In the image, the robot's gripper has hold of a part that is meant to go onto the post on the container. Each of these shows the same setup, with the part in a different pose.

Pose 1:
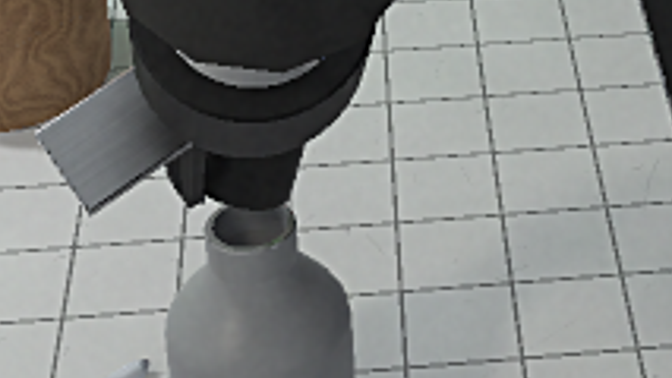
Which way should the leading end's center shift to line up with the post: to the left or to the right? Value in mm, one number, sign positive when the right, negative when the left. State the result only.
+2.2

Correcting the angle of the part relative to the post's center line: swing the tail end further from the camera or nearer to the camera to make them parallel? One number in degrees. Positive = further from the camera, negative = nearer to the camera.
-8
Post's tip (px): (249, 223)
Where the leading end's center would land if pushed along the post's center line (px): (242, 227)
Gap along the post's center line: 15.5 mm

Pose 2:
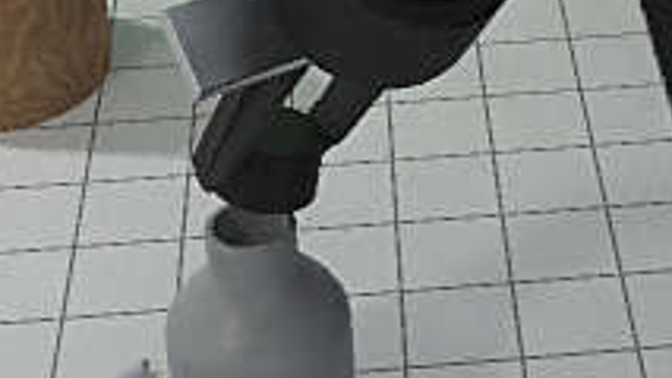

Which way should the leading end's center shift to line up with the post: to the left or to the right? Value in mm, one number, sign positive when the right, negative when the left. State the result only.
-4.9

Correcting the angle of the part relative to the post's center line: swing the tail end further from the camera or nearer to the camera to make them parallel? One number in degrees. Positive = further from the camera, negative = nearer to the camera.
-6
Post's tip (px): (249, 223)
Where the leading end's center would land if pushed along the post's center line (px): (266, 217)
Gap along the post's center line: 10.7 mm

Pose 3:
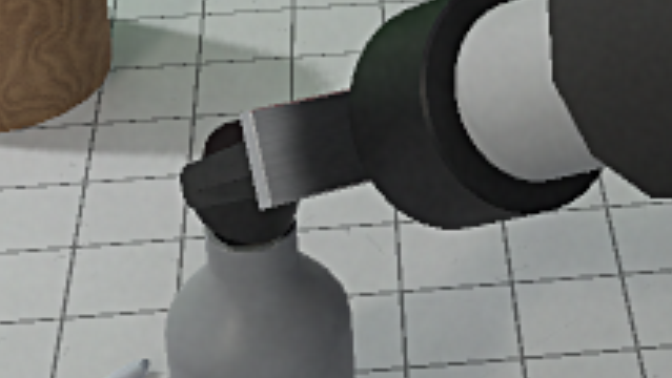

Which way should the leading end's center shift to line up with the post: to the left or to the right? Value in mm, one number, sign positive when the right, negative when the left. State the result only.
+1.3

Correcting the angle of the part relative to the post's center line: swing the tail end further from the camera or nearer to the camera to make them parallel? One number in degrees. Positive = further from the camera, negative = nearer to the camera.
+9
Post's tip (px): (249, 223)
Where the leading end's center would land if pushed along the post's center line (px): (245, 219)
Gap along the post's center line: 5.3 mm

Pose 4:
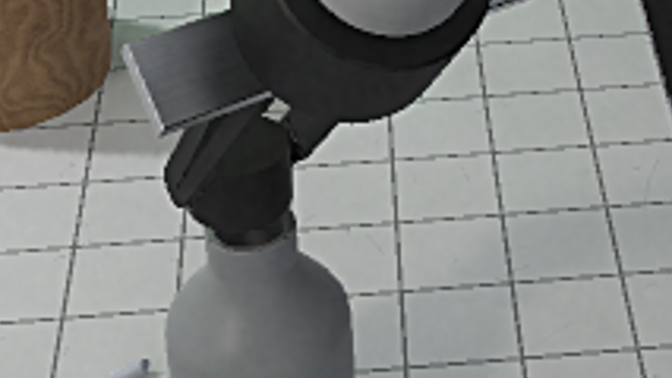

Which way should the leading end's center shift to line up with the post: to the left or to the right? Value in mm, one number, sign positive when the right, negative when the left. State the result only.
+2.1

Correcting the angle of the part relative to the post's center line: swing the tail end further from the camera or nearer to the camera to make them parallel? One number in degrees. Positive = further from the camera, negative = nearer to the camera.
0
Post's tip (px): (249, 223)
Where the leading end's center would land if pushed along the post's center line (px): (242, 222)
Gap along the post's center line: 8.4 mm

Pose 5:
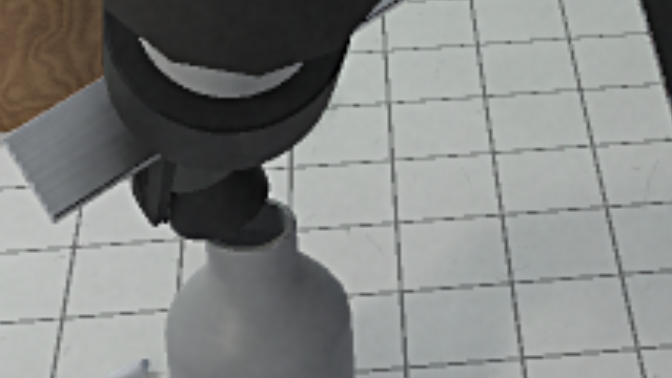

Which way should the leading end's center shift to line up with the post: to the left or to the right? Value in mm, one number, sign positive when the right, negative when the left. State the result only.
+8.5

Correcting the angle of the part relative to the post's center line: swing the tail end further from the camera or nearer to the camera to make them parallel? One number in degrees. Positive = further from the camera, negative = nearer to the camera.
+6
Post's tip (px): (249, 223)
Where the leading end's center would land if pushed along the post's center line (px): (221, 228)
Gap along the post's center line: 9.7 mm

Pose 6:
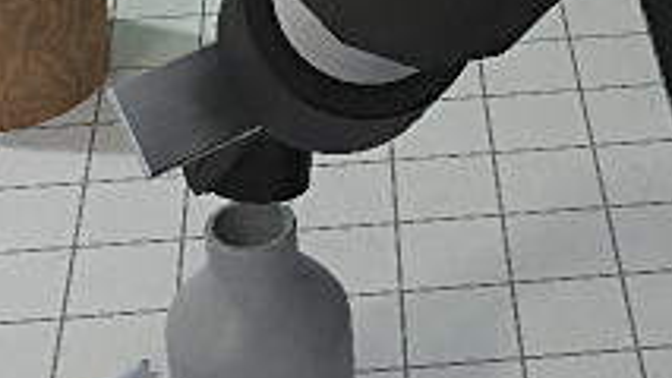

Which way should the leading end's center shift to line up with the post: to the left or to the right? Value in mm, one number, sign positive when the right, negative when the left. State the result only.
-2.9

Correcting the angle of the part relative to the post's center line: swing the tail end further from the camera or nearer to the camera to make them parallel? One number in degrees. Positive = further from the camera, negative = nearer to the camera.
-11
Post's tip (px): (249, 223)
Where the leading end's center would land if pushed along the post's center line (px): (260, 233)
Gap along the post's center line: 18.3 mm
